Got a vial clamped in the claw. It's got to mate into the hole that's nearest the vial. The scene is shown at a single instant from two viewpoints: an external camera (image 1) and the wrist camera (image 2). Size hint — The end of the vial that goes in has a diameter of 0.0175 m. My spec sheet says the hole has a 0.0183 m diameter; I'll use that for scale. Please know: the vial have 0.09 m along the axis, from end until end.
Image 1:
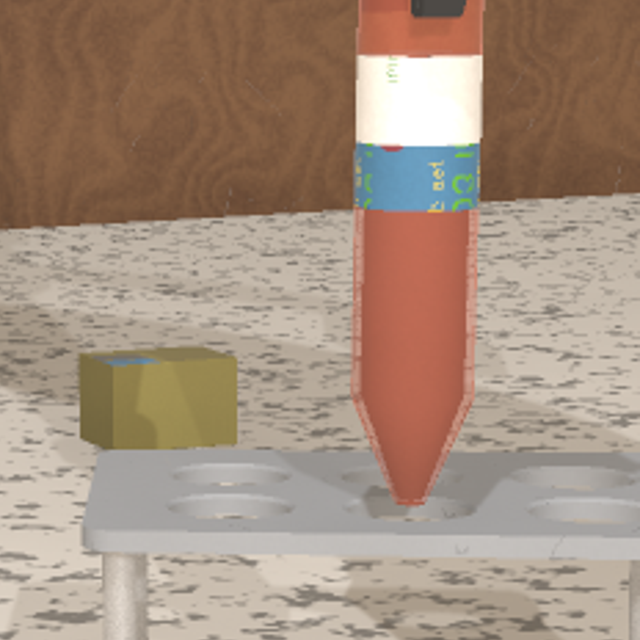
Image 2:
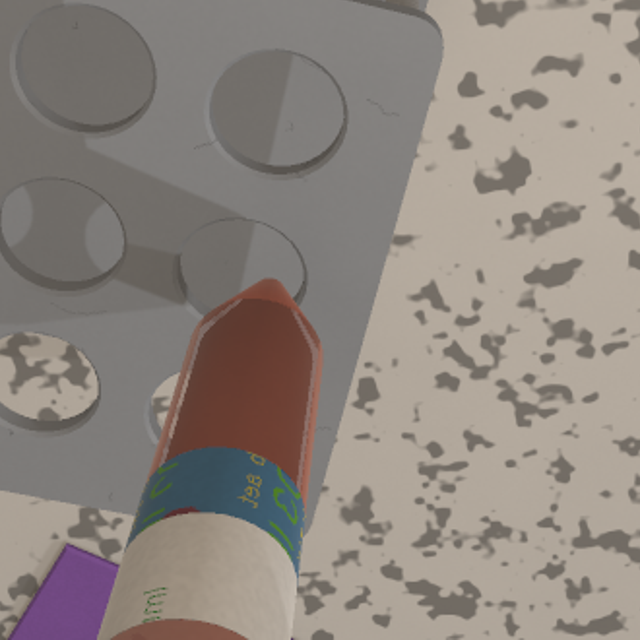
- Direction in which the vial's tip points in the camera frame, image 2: [0.00, -0.37, 0.93]
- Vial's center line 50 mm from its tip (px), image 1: x=417, y=166

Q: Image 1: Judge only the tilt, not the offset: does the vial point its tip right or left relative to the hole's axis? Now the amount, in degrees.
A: Left, 1°
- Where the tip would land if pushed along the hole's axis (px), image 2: x=271, y=284
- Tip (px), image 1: x=409, y=502
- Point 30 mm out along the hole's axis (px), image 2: x=205, y=412
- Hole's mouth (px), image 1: x=409, y=508
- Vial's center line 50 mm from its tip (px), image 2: x=214, y=554
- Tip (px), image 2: x=269, y=291
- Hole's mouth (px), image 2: x=239, y=277

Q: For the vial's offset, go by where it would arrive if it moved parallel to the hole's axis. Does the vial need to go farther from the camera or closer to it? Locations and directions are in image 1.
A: Farther from the camera, by 4.6 mm.
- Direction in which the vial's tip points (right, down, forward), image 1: [0.01, 0.99, 0.13]
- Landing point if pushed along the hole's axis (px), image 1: x=409, y=514

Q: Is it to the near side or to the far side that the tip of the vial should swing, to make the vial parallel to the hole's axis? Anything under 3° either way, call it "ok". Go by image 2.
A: ok

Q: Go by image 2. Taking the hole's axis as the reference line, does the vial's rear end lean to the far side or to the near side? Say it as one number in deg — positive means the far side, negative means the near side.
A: -1
